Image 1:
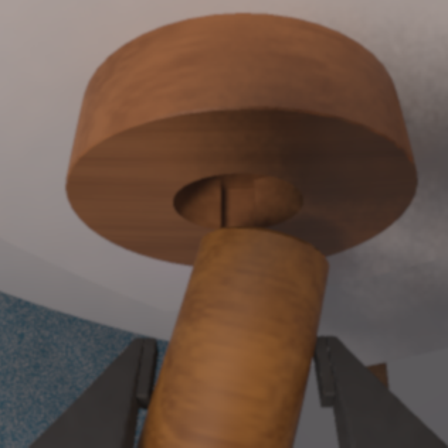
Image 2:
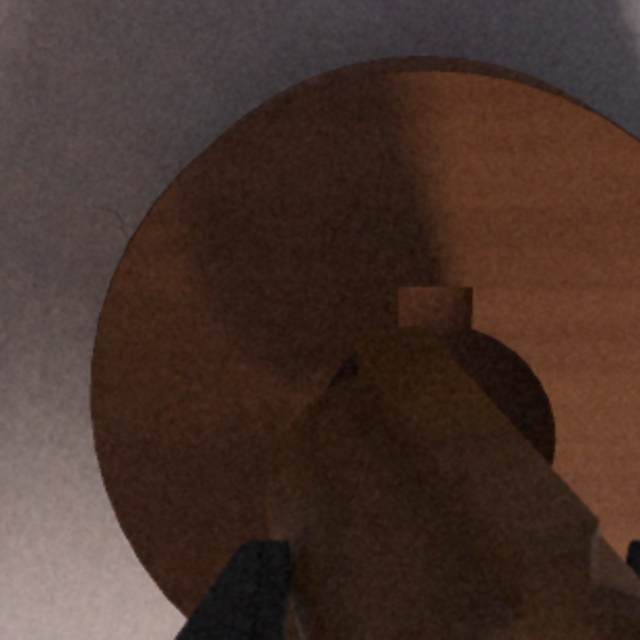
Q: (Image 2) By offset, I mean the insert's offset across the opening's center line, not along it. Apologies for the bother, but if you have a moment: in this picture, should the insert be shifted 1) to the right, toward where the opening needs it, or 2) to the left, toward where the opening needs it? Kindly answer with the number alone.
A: 1
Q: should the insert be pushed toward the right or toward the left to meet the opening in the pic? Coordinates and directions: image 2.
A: toward the right
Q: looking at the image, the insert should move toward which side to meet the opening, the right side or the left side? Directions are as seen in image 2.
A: the right side
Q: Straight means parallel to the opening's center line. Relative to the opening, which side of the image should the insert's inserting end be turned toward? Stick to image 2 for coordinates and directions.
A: Right
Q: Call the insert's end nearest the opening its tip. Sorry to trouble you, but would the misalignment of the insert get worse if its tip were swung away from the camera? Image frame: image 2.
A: No
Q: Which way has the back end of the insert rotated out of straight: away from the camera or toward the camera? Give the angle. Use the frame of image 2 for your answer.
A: Away from the camera, 1.5°
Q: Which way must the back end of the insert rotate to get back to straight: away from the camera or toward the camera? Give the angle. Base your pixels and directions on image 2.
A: Toward the camera, 1.5°
